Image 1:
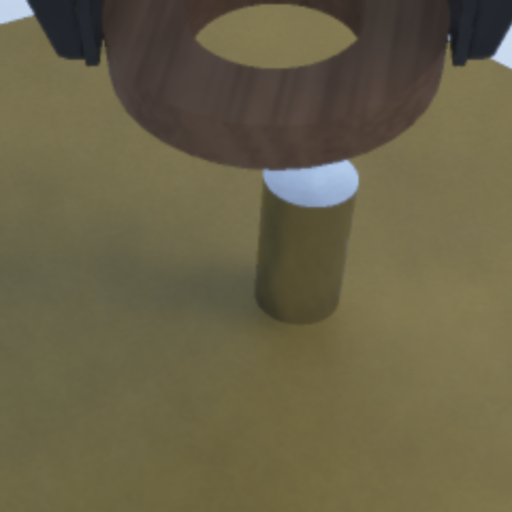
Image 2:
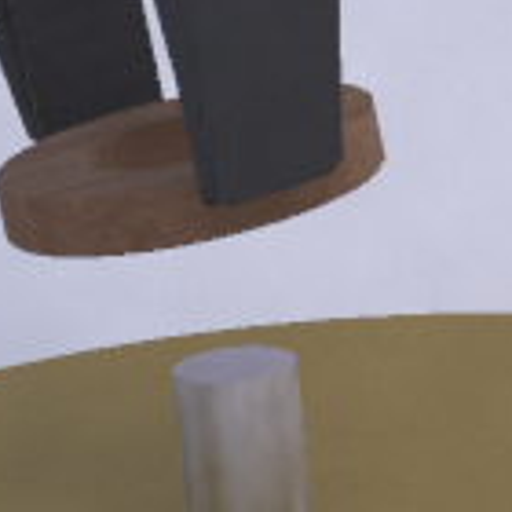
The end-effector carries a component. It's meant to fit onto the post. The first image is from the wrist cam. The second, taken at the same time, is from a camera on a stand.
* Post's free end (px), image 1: (311, 176)
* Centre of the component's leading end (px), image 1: (275, 57)
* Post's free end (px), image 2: (234, 364)
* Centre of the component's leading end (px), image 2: (196, 197)
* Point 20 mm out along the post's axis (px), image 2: (209, 123)
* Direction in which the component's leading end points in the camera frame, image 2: [0.21, 0.97, 0.09]
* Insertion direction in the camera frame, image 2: [0.10, 0.99, 0.12]
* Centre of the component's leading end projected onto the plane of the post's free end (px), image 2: (212, 351)
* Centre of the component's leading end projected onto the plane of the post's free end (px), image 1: (267, 172)
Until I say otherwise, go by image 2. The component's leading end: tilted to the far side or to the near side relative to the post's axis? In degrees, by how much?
1.9° to the near side
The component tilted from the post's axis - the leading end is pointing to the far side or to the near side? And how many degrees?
1.9° to the near side
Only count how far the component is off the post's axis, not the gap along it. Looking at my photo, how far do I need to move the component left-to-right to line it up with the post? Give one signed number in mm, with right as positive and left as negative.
+1.7 mm
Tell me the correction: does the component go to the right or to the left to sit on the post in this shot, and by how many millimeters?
To the right, 1.7 millimeters
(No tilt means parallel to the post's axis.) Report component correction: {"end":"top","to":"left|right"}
{"end":"top","to":"right"}
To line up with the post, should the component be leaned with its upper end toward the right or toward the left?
Its upper end should be leaned toward the right.
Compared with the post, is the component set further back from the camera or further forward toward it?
Further back
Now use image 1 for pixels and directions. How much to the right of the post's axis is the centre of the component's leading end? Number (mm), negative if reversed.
-4.6
